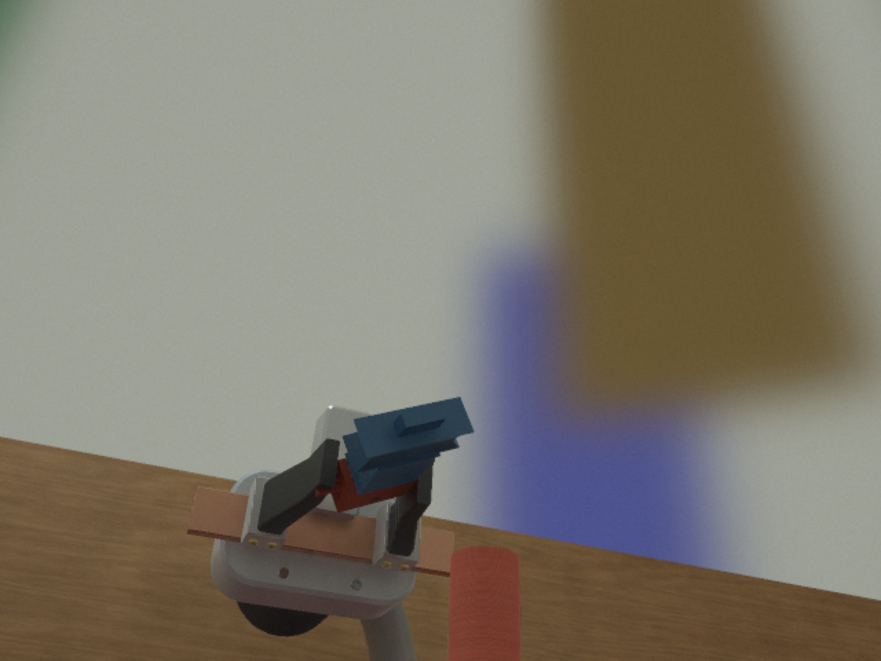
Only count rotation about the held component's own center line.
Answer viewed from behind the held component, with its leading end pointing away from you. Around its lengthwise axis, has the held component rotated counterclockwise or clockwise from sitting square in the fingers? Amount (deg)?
Clockwise, 25 deg
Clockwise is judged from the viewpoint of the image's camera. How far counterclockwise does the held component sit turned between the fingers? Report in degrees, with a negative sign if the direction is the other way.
+25
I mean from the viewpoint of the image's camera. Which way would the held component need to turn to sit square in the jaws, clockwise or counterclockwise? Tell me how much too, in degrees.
Clockwise, 25 deg
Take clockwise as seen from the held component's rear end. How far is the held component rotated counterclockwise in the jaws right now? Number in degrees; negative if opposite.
-25
